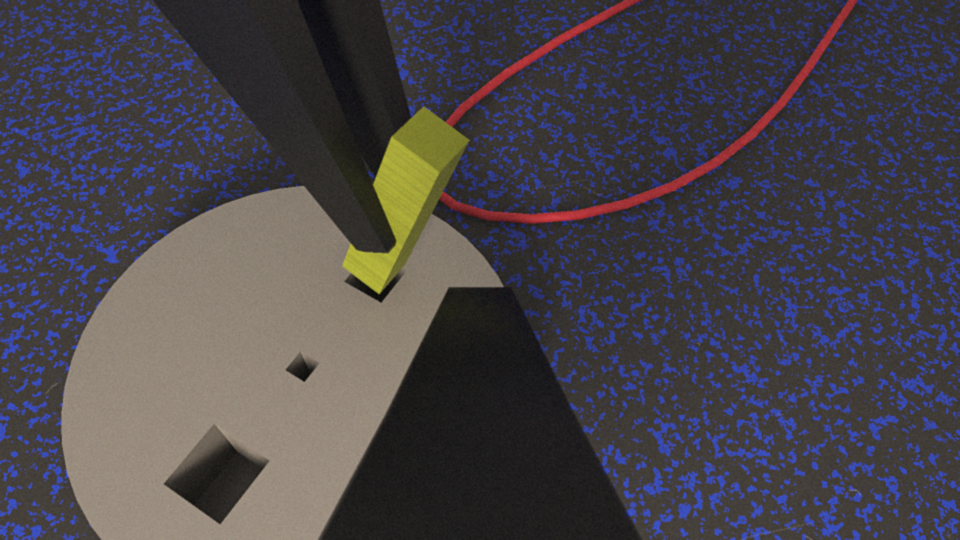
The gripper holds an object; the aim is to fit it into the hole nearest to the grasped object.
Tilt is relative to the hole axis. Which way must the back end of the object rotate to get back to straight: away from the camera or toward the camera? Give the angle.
Away from the camera, 4°
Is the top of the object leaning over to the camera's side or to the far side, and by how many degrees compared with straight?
To the camera's side, 4 degrees.
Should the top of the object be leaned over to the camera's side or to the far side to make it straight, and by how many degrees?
To the far side, 4 degrees.
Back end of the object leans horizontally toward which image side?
Right
